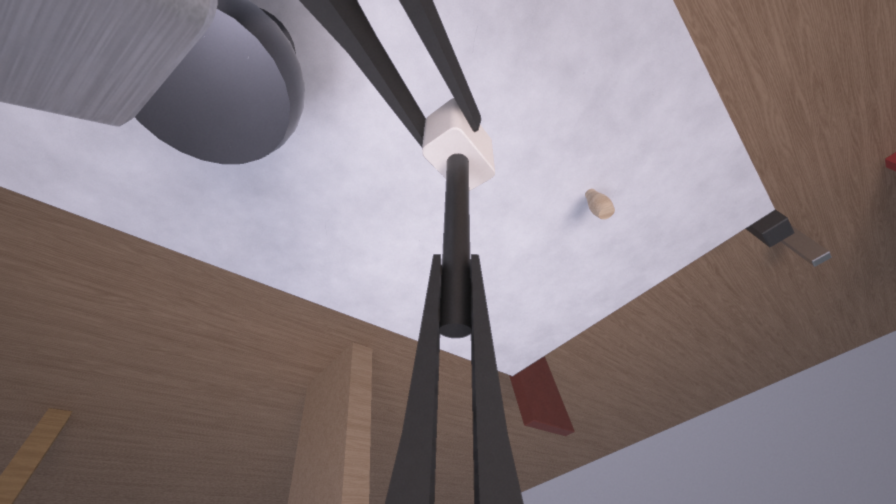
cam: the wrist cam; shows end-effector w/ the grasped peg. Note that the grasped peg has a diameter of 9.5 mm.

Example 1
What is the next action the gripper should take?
It's lined up and straight, so guide it straight in.
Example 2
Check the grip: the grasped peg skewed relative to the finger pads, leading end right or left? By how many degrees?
0 deg
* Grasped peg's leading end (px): (457, 163)
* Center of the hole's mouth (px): (457, 162)
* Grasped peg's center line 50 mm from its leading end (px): (456, 255)
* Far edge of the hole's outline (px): (457, 172)
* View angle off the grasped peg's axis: 37 deg
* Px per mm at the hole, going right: 2.3
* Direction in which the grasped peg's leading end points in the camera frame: [0.03, -0.78, 0.63]
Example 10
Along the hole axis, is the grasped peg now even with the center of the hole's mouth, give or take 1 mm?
Yes
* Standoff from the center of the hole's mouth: 0.2 mm
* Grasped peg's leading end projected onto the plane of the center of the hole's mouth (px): (457, 162)
